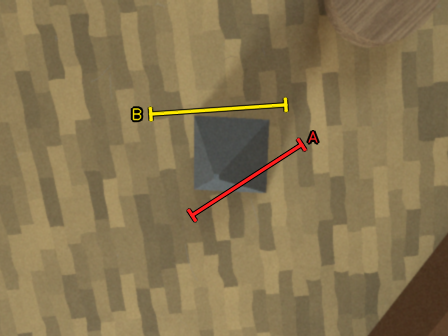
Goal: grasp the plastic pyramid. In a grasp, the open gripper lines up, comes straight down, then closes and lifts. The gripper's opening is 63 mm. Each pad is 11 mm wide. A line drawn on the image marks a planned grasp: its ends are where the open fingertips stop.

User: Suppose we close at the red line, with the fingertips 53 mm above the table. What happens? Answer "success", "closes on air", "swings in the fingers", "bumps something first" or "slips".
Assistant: slips
